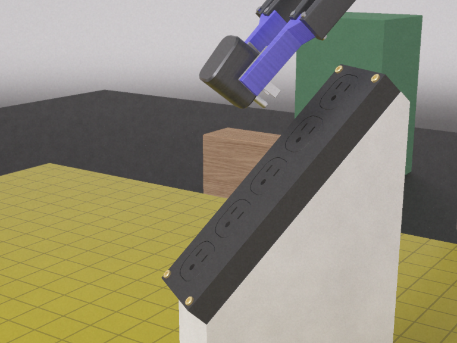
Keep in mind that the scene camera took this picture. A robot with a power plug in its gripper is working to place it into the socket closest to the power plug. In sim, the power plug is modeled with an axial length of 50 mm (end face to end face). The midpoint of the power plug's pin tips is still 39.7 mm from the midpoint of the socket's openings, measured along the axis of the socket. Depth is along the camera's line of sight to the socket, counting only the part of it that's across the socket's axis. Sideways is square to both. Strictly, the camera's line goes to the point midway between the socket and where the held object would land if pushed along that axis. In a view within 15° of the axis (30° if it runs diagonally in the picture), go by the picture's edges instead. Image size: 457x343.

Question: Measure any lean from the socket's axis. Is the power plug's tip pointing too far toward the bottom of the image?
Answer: No
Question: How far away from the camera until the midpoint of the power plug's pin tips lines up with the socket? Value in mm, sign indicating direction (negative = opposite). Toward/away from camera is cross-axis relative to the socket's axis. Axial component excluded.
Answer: 2.0
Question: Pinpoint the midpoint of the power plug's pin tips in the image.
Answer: x=270, y=98
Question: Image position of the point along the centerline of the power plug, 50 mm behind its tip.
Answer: x=217, y=57
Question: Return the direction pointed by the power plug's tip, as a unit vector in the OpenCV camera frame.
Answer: [0.73, 0.50, 0.46]
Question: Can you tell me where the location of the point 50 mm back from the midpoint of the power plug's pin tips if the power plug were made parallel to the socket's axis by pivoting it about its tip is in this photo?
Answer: x=222, y=51
